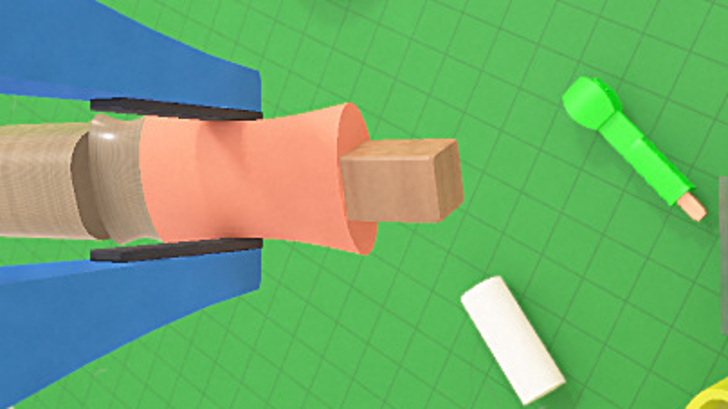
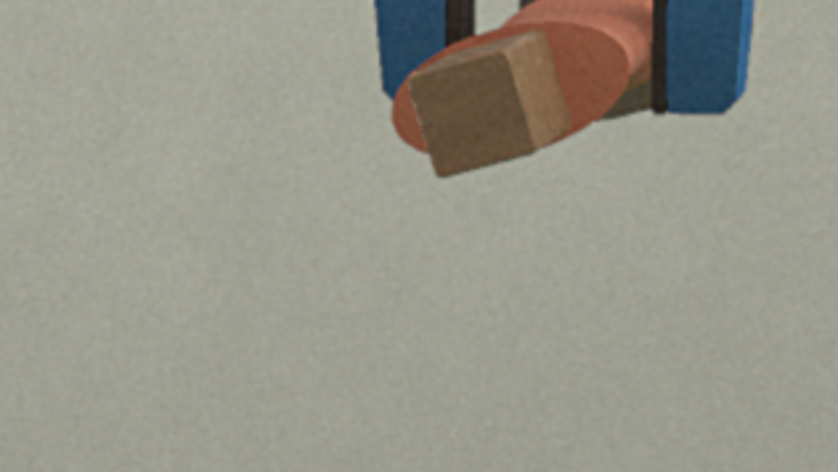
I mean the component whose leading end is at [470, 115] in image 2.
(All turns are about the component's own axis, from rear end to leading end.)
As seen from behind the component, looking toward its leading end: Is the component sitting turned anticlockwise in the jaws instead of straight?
No
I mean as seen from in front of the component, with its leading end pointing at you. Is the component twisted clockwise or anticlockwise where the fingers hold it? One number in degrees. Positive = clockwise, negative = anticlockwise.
-17
